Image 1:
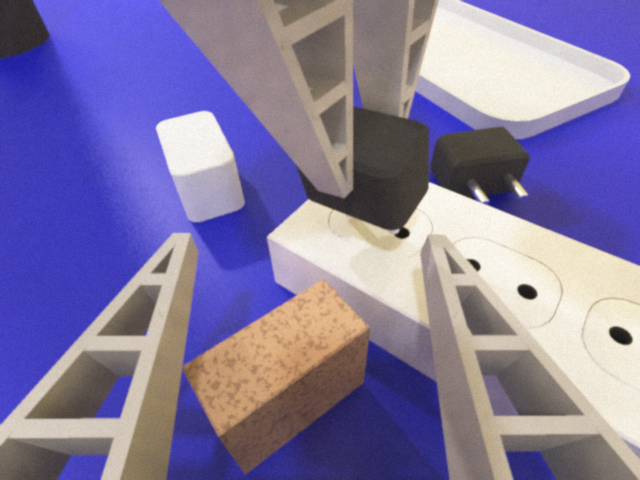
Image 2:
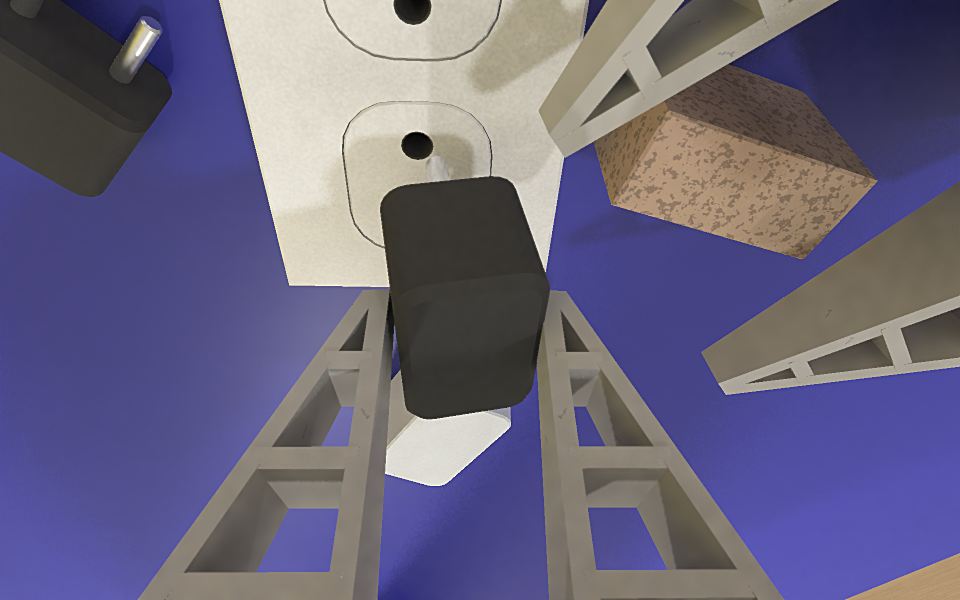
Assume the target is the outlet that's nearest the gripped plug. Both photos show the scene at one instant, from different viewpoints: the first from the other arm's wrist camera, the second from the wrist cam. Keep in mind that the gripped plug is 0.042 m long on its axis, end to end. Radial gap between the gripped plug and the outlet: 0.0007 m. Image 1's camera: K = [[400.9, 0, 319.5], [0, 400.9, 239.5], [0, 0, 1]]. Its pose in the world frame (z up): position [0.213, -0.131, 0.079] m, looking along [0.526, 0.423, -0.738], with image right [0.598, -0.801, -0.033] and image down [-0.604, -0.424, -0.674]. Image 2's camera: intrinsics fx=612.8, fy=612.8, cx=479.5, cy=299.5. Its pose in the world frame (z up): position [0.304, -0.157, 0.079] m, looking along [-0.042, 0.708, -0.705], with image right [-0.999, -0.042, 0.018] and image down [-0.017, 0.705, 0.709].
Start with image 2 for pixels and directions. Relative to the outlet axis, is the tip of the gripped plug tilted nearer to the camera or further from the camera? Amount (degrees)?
4° nearer
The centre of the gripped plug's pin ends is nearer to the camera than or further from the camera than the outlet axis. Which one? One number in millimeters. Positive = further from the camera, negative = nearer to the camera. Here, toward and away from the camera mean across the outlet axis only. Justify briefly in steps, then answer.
Image 2: tip at [436, 199], outlet at [418, 185]
Image 1: tip at [370, 221], outlet at [379, 222]
Let g be the gap along the axis, d the offset away from image 2's camera, and s the offset to the right in image 2
s ≈ 4.1 mm
In image 2 it looks 2.6 mm out along the axis: 0.57 g + 0.82 d - 0.02 s = 2.6
In image 1 it looks -3.3 mm across the axis (right is positive): -0.86 d - 0.52 s = -3.3
Solving: g = 2.8 mm, d = 1.4 mm
=> 1.4
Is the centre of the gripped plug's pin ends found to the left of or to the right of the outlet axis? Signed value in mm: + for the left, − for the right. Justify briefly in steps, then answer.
Tip at [436, 199], outlet at [418, 185]
Gap along the axis ≈ 2.7 mm
Pushed straight in, it lands at [437, 192]
Its miss has a component of 19.1 px to the right
Scale that way ≈ 4.66 px/mm
Offset = 19.1 / 4.66 = 4.1 mm
=> -4.1
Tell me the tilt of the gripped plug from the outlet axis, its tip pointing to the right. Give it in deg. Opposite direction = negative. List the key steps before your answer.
Tip at [436, 199]
30 mm back along its center line: [461, 307]
If it were straight, that would be at [431, 298]
The difference has a component of 30.4 px to the right
At about 5.53 px/mm, that's 30.4 / 5.53 = 5.5 mm
Its tail end leans asin(5.5 / 30) = 11° that way, so its tip points to the left
=> -11
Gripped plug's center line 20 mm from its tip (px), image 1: [364, 184]
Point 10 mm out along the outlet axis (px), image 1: [381, 203]
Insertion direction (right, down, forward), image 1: [0.03, 0.67, 0.74]
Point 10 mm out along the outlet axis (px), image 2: [416, 213]
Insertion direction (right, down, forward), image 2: [-0.02, -0.71, 0.71]
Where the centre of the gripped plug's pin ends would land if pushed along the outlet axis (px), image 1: [370, 226]
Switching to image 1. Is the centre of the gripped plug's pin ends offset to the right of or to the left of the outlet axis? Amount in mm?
3.4 mm left
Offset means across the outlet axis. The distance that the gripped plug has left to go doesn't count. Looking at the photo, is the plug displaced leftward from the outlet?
Yes
